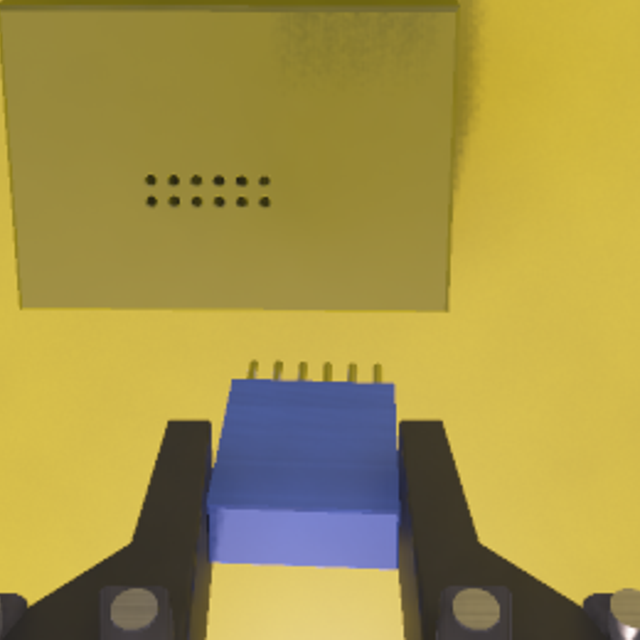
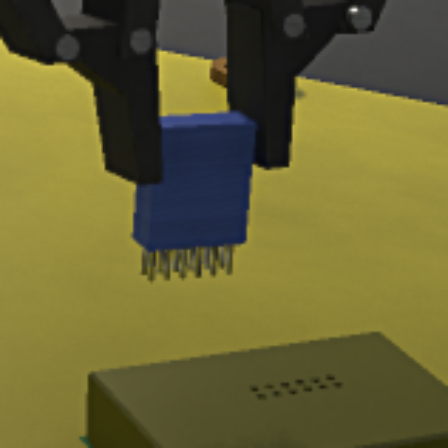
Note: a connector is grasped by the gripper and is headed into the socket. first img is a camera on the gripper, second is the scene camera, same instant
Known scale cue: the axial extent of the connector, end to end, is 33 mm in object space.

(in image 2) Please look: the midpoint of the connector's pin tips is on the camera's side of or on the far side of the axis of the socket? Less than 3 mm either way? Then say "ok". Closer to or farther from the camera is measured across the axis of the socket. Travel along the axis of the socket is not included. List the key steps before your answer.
Image 2: tip at [186, 273], socket at [296, 386]
Image 1: tip at [315, 376], socket at [207, 191]
Let g be the gap along the axis, d the offset away from image 2's camera, and s the offset to the right in image 2
s ≈ -24.0 mm
In image 2 it looks 21.6 mm out along the axis: 0.91 g + 0.42 d + 0.01 s = 21.6
In image 1 it looks 21.7 mm out along the axis: 0.4 g + 0.9 d - 0.19 s = 21.7
Solving: g = 19.1 mm, d = 10.5 mm
=> far side
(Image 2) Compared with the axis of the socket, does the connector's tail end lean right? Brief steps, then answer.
Tip at [186, 273]
30 mm back along its center line: [197, 134]
If it were straight, that would be at [193, 135]
The difference has a component of 4.3 px right
At about 4.98 px/mm, that's 4.3 / 4.98 = 0.9 mm
Its tail end leans asin(0.9 / 30) = 2° that way, so its tip points left
=> yes
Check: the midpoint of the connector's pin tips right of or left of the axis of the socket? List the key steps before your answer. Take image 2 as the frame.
Tip at [186, 273], socket at [296, 386]
Gap along the axis ≈ 19.3 mm
Pushed straight in, it lands at [182, 359]
Its miss has a component of 115.7 px left
Scale that way ≈ 4.82 px/mm
Offset = 115.7 / 4.82 = 24.0 mm
=> left
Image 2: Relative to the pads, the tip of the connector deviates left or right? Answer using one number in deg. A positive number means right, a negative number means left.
-3
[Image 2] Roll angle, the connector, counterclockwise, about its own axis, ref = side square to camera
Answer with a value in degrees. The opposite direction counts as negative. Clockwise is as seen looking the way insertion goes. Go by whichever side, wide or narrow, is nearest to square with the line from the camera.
26
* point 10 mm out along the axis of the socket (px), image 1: [201, 218]
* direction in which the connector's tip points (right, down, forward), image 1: [0.05, -0.28, 0.96]
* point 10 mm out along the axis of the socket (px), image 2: [299, 342]
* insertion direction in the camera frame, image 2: [-0.04, 0.91, 0.41]
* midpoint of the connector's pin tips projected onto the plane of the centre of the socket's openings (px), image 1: [316, 309]
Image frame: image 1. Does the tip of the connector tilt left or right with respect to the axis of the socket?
right
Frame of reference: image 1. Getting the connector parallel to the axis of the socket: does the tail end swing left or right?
right
